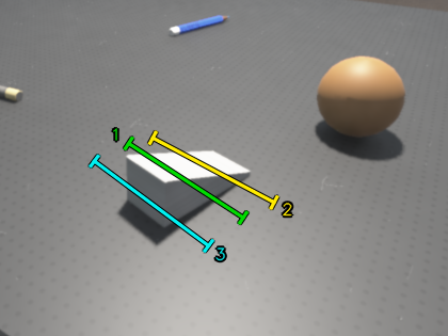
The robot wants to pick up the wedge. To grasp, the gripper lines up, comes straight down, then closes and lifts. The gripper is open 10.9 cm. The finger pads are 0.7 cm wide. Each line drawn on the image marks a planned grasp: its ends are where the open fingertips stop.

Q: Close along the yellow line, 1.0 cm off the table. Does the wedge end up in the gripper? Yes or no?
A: Yes
